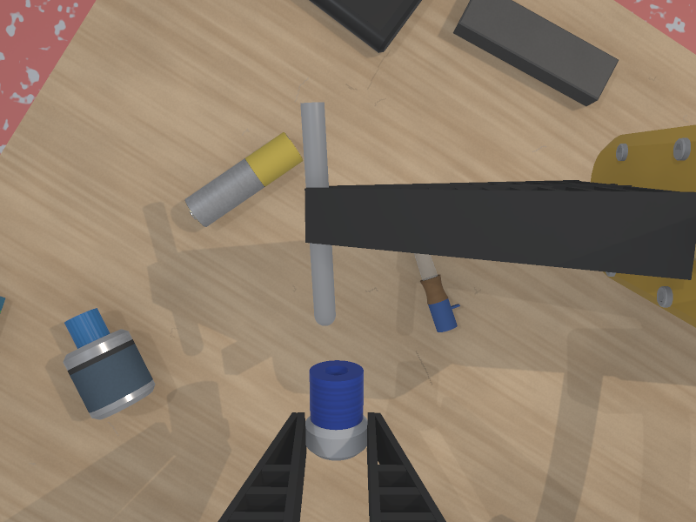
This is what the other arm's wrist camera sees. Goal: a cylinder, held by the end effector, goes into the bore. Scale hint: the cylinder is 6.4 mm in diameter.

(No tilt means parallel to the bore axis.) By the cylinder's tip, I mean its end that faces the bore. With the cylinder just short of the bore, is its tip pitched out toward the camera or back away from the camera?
Back away from the camera

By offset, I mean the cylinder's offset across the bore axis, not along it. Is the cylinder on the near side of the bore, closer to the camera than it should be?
No

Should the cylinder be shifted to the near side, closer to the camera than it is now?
Yes

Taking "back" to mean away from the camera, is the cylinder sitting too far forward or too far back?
too far back

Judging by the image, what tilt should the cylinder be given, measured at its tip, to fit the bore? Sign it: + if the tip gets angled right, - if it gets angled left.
-3°

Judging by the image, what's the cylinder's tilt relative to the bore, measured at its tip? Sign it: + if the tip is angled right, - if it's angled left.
3°

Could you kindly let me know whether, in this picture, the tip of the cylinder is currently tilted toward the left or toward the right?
The tip is tilted toward the right.

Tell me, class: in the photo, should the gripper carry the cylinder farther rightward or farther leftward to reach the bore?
It should carry it farther rightward.

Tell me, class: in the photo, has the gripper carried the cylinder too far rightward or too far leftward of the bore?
It has carried it too far leftward.

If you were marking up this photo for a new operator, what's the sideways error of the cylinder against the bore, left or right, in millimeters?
Left, 3.1 mm
